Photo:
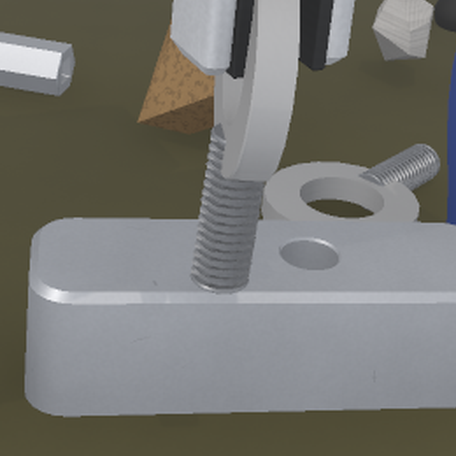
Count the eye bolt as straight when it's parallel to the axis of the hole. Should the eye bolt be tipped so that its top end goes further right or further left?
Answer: left
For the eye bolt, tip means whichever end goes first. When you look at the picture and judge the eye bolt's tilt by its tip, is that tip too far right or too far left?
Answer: The tip is too far left.
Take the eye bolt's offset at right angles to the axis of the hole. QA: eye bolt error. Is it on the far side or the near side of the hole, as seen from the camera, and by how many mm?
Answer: Near side, 21.3 mm
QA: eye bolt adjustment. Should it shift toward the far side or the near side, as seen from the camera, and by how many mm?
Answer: Far side, 21.3 mm
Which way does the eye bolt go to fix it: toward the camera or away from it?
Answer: Away from the camera, 21.3 mm.
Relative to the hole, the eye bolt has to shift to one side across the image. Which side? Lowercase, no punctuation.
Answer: right
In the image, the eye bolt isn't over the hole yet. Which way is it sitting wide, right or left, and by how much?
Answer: Left, 15.2 mm
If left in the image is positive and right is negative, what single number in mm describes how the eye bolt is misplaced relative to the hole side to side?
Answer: +15.2 mm
